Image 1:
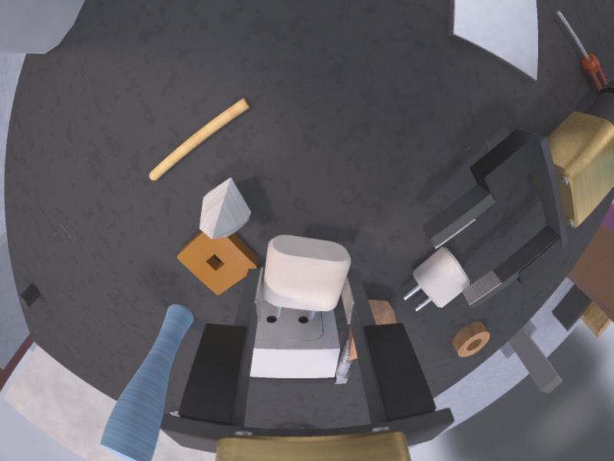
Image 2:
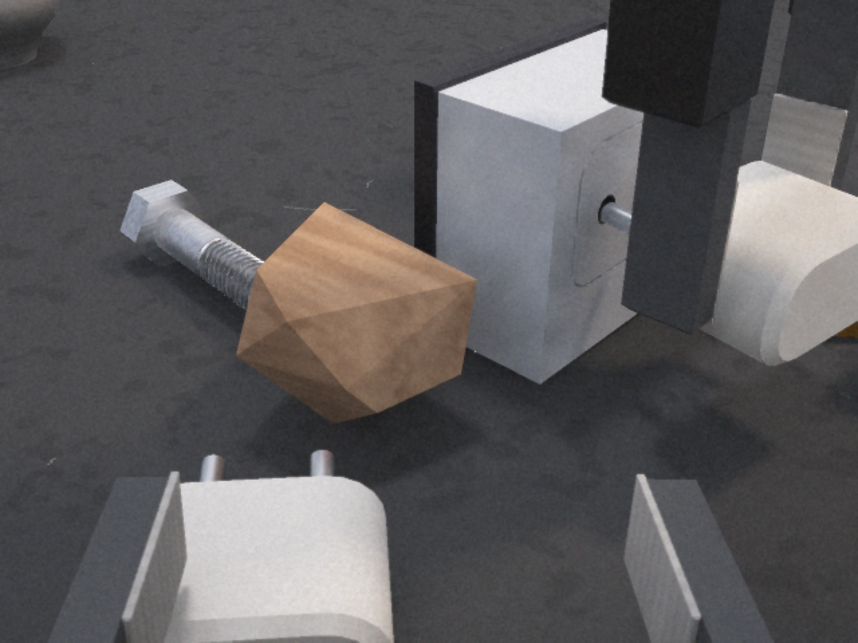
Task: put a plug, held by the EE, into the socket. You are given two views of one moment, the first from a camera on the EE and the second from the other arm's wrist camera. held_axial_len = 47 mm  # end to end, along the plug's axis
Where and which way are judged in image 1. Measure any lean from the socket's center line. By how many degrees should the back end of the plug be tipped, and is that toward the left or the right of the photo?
9°, toward the left.

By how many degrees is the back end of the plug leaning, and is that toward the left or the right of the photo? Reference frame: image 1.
9°, toward the right.

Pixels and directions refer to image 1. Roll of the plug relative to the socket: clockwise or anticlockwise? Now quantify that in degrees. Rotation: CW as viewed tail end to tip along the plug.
0°

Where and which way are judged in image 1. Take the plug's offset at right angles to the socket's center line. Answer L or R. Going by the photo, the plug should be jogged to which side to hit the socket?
L

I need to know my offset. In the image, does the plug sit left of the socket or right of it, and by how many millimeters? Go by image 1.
Right of it, 4 mm

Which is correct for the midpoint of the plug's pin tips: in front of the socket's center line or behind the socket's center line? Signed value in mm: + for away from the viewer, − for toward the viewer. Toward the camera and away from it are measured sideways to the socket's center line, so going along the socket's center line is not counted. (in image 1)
-2

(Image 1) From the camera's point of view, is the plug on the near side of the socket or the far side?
The near side.

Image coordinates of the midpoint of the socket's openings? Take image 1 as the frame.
[287, 319]

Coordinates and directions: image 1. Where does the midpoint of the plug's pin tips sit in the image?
[295, 317]

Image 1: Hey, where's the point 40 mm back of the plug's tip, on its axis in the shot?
[308, 260]

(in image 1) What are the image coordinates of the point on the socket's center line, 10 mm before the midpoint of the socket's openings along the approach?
[287, 307]

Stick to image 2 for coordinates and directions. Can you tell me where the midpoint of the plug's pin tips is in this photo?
[638, 198]

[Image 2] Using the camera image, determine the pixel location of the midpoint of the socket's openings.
[631, 194]

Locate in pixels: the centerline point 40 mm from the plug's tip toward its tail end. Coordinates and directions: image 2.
[807, 275]

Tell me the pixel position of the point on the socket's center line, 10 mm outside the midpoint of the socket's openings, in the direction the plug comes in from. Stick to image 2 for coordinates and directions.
[672, 209]

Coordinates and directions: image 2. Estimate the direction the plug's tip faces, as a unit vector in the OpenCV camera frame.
[-0.63, -0.43, 0.65]

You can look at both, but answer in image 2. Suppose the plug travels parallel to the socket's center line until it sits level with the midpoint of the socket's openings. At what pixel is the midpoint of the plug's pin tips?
[620, 192]

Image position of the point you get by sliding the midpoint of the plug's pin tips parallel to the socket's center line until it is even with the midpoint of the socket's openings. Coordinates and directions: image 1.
[295, 322]

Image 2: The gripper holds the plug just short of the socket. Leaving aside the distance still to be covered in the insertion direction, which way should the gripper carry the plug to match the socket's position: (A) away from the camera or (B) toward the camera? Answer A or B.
A

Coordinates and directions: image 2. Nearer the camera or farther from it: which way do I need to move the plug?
Farther from it.
